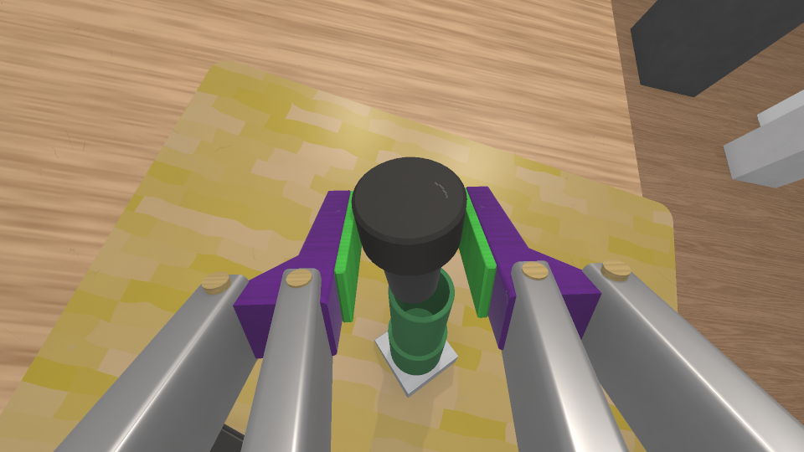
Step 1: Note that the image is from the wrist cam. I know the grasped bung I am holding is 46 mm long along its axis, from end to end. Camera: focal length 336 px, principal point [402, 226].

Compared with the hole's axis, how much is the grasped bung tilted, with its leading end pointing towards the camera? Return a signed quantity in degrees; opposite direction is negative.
+1

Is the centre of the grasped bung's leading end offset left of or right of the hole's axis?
Left

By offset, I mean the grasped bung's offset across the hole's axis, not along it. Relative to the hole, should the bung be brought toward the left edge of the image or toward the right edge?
It should be brought toward the right edge.

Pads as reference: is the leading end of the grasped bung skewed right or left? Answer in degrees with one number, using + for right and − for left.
+2

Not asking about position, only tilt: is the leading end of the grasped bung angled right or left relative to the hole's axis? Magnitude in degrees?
3° right

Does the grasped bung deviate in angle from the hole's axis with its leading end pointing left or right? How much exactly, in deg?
3° right
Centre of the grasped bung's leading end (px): [413, 280]
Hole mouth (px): [421, 289]
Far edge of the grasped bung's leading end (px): [414, 259]
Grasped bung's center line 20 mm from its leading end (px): [411, 250]
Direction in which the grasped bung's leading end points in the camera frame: [0.05, 0.59, 0.80]
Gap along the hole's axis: 0.65 cm
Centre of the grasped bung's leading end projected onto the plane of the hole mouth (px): [412, 288]
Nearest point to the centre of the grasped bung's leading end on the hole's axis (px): [422, 282]
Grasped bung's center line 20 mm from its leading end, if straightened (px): [414, 251]
